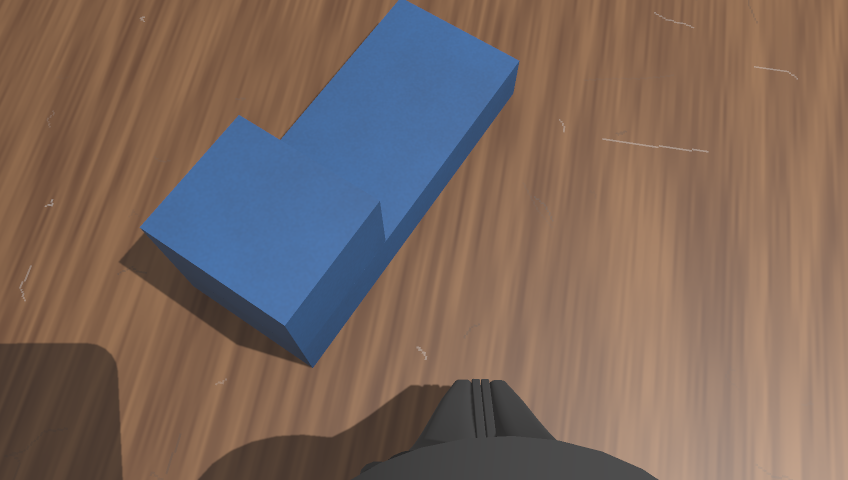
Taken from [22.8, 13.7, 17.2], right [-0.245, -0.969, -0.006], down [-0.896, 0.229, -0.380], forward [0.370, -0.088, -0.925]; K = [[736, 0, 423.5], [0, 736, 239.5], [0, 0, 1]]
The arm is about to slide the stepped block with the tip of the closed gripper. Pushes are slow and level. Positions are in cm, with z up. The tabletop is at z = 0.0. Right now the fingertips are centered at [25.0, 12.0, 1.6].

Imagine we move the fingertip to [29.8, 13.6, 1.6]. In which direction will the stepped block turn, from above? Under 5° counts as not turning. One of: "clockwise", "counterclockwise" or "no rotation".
no rotation

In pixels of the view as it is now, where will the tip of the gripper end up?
[360, 227]
